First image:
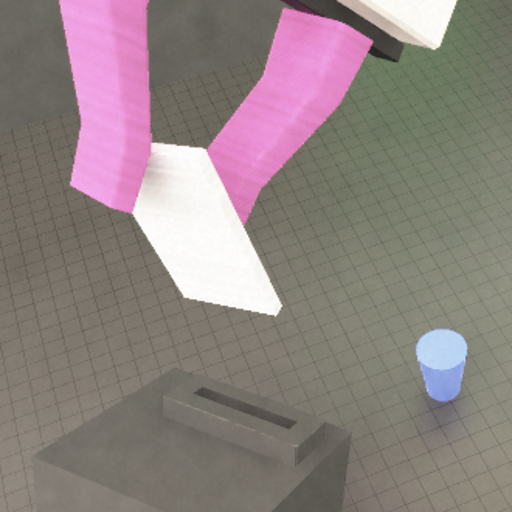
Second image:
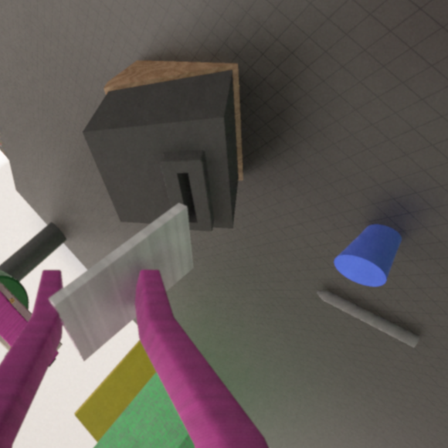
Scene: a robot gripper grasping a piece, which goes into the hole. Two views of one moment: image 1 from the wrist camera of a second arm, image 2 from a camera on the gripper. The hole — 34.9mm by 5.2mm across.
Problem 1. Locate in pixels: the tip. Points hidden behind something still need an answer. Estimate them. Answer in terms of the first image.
x=232, y=301
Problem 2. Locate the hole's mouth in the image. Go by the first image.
x=244, y=407
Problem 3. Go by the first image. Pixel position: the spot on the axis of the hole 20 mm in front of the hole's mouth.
x=248, y=351
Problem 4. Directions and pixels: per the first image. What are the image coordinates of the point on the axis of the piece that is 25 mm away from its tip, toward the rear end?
x=200, y=243
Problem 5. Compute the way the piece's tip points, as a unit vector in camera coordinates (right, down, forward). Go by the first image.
[0.19, 0.58, 0.79]
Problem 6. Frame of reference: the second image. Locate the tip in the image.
x=186, y=237
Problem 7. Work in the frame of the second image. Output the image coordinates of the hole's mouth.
x=187, y=199
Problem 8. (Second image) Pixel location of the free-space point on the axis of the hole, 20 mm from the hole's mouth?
x=180, y=231
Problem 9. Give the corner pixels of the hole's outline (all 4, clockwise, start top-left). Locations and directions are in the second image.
x=176, y=172, x=188, y=172, x=197, y=223, x=187, y=222
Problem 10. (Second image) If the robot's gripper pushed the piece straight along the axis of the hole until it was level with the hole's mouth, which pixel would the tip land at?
x=198, y=184
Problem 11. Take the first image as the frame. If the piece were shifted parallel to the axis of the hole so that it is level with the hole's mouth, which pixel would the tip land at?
x=228, y=389
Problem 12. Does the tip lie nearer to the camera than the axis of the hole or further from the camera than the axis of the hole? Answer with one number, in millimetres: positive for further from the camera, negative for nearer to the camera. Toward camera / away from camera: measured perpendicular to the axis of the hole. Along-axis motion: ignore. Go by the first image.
+10.6
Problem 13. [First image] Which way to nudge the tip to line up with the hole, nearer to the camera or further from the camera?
nearer
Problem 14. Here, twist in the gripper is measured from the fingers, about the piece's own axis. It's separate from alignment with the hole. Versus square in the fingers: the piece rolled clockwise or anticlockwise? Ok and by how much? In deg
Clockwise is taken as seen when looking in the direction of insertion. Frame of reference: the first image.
anticlockwise, 26°
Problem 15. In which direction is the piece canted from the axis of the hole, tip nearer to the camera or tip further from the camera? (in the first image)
further
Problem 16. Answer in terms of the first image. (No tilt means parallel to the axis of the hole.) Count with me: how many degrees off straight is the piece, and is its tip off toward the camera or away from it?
22 degrees, away from the camera.
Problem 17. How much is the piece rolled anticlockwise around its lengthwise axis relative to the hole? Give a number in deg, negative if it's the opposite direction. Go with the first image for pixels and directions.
0
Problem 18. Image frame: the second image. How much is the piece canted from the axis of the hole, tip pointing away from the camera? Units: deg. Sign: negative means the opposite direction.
0
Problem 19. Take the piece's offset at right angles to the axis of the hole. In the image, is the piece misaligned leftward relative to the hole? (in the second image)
No
